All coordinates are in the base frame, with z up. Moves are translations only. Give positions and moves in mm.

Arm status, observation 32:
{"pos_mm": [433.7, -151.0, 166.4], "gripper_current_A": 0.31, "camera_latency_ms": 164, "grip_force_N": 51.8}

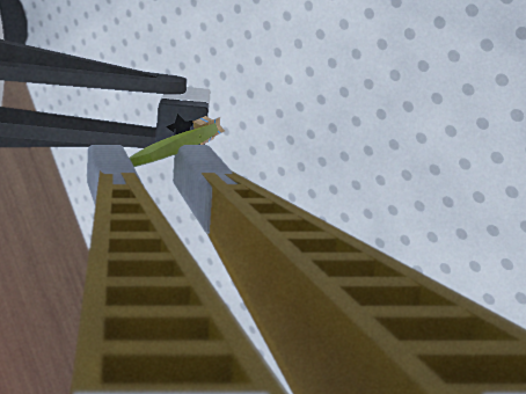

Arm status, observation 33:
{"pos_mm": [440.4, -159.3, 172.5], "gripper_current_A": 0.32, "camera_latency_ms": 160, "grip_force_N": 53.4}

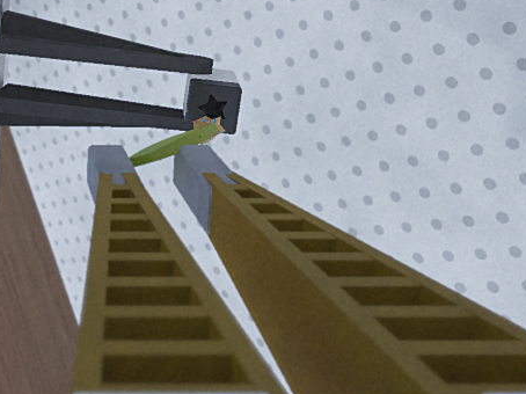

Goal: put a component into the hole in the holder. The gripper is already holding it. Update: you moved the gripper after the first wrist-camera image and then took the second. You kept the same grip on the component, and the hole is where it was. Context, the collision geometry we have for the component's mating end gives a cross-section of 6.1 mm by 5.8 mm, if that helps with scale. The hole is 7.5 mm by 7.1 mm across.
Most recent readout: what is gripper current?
0.32 A
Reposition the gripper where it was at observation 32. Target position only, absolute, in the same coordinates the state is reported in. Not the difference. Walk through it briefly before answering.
Now at [440.4, -159.3, 172.5]
Move by [-6.7, 8.3, -6.1]
x: 440.4 - 6.7 = 433.7
y: -159.3 + 8.3 = -151.0
z: 172.5 - 6.1 = 166.4
Final answer: [433.7, -151.0, 166.4]
